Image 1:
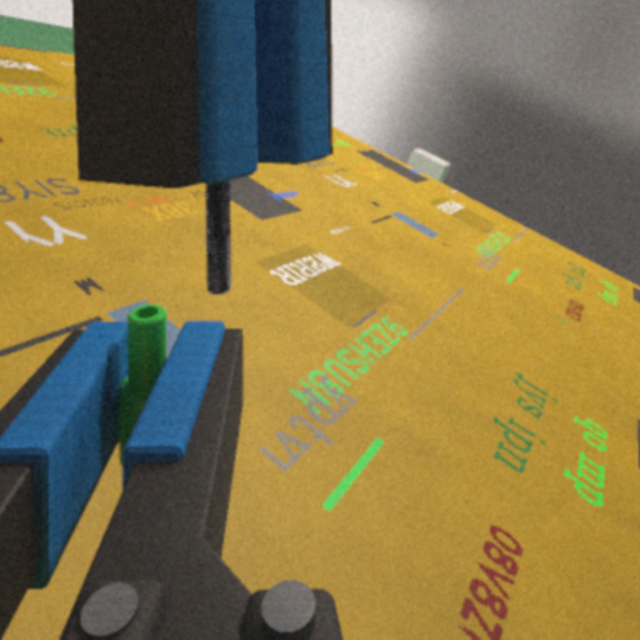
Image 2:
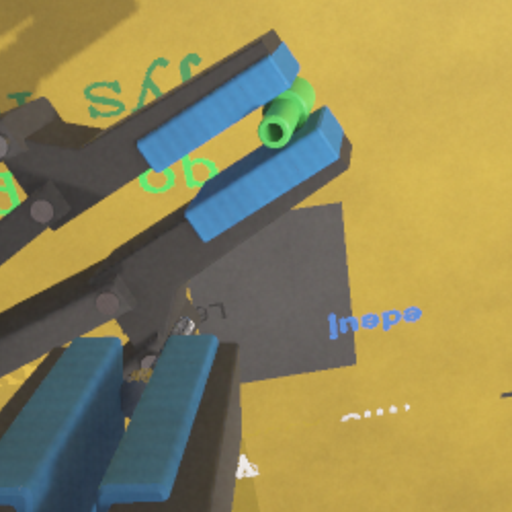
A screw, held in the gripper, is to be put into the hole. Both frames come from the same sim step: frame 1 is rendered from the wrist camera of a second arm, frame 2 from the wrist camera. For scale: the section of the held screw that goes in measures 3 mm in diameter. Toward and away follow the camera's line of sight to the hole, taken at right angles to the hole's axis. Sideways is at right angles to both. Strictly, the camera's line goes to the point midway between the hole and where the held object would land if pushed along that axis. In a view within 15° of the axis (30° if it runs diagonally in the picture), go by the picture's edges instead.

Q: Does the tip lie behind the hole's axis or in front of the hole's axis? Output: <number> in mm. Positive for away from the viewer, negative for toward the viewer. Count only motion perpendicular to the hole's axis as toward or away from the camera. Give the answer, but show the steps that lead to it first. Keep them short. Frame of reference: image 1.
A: Image 1: tip at (219, 288), hole at (147, 312)
Image 2: tip at (185, 324), hole at (273, 132)
Let g be the gap along the axis, d the offset away from image 1's camera, and s the offset to the right in image 1
s ≈ 9.6 mm
In image 1 it looks 1.4 mm out along the axis: 0.89 g + 0.46 d - 0.02 s = 1.4
In image 2 it looks 33.8 mm out along the axis: 0.36 g - 0.91 d + 0.2 s = 33.8
Solving: g = 16.5 mm, d = -28.5 mm
So: -28.5
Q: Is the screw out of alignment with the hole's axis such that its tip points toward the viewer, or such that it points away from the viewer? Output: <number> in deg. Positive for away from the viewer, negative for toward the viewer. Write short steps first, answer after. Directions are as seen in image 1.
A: Tip at (219, 288)
10 mm back along its center line: (218, 207)
If it were straight, that would be at (218, 205)
The difference has a component of 1.9 px toward the viewer
At about 2.92 px/mm, that's 1.9 / 2.92 = 0.7 mm
Its tail end leans asin(0.7 / 10) = 4° that way, so its tip points away from the viewer
So: 4
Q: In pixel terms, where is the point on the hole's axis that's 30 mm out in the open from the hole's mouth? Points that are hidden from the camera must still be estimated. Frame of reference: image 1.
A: (145, 129)
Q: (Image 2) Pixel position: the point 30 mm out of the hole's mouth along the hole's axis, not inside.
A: (233, 202)
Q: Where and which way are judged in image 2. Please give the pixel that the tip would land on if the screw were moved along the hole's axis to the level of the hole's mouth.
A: (212, 273)
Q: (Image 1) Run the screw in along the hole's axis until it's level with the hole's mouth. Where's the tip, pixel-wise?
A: (219, 422)
